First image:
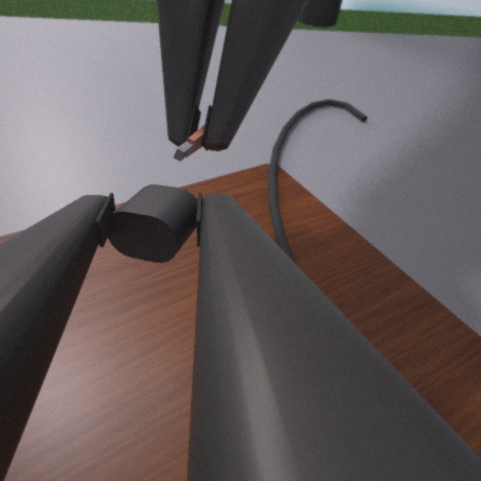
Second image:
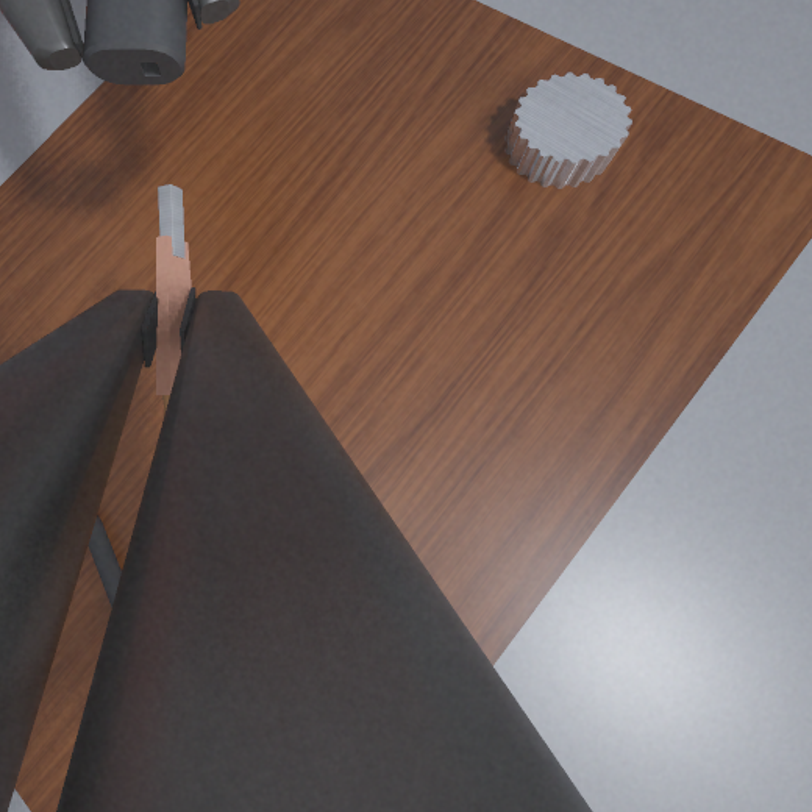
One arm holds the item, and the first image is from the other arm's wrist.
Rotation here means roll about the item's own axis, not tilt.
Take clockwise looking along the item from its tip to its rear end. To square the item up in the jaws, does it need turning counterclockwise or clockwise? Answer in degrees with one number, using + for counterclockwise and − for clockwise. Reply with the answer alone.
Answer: 24.5
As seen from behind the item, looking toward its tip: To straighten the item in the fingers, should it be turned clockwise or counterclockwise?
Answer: clockwise
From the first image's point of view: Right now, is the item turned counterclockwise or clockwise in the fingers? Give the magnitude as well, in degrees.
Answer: clockwise, 24.5 degrees
